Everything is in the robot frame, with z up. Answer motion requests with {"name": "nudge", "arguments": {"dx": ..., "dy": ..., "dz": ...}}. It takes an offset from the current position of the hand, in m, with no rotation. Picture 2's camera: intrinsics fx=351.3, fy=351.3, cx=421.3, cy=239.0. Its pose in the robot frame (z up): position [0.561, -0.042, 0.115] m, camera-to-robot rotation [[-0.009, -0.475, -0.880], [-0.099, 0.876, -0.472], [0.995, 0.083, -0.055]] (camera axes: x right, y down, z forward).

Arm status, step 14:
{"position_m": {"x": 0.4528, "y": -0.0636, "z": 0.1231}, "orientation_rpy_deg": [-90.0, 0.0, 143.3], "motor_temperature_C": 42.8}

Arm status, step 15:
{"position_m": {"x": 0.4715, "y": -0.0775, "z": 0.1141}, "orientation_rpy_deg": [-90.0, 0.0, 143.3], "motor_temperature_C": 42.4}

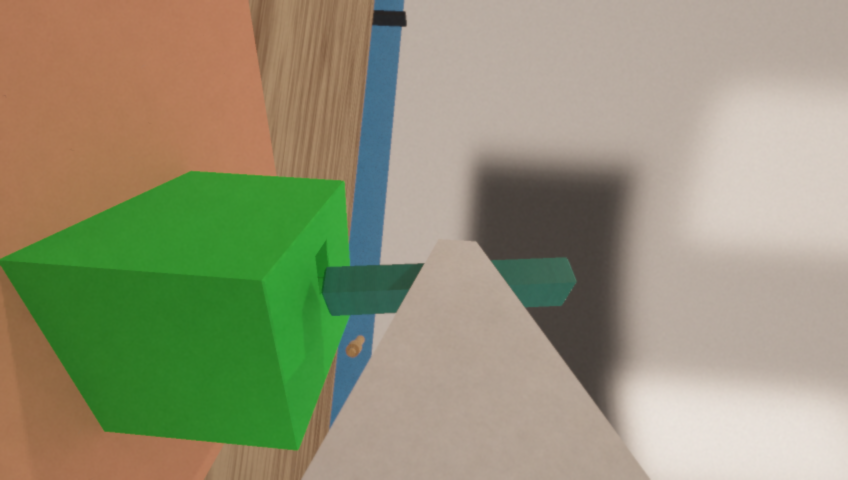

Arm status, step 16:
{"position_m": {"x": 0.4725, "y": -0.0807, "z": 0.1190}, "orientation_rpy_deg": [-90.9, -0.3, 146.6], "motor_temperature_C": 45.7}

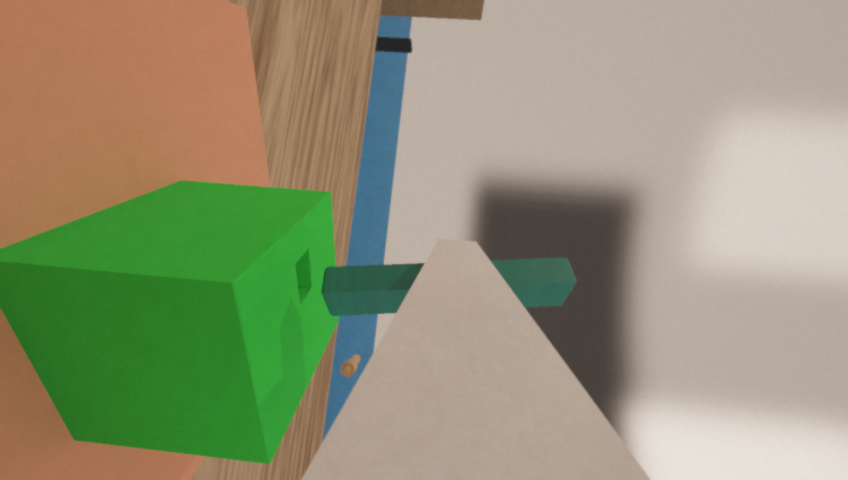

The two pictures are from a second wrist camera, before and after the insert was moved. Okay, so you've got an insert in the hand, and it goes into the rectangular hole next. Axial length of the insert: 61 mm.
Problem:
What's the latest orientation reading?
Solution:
[-90.9, -0.3, 146.6]
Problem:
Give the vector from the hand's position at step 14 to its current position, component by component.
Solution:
{"x": 0.0197, "y": -0.0171, "z": -0.0041}
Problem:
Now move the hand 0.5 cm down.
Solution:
{"name": "nudge", "arguments": {"dx": 0.0000, "dy": 0.0000, "dz": -0.0050}}
